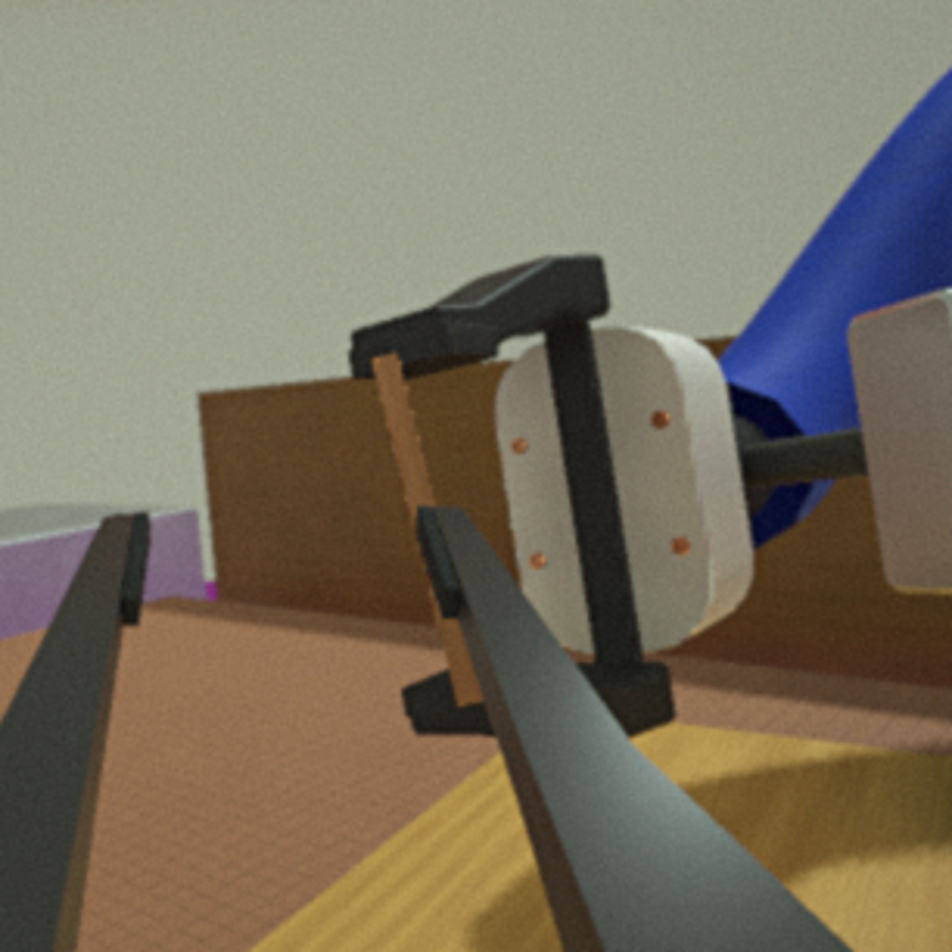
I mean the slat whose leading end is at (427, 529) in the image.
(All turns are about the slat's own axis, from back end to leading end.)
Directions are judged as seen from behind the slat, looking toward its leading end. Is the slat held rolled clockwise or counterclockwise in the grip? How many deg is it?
5° clockwise

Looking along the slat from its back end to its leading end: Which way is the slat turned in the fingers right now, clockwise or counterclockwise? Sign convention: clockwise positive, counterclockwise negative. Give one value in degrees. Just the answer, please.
5

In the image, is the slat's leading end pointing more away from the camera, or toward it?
toward

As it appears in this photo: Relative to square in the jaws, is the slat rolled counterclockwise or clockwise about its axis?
counterclockwise

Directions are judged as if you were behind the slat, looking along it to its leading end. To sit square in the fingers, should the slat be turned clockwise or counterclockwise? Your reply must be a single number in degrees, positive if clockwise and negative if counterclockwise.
-5
